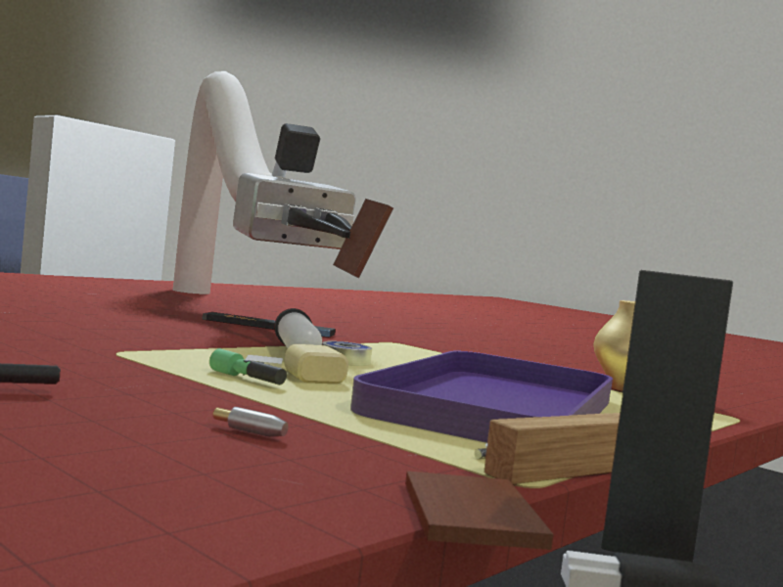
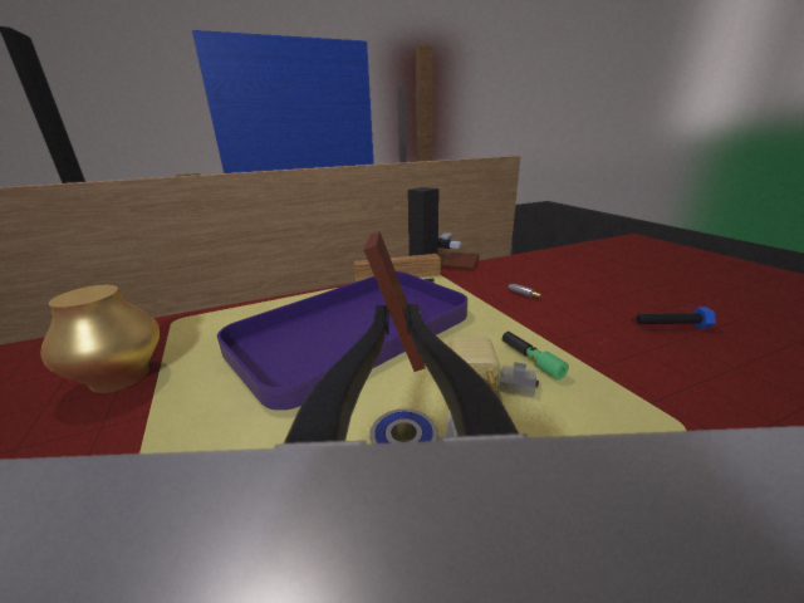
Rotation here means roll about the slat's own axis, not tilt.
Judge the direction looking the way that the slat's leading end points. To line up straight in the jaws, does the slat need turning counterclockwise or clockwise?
Clockwise

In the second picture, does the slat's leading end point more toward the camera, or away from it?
Away
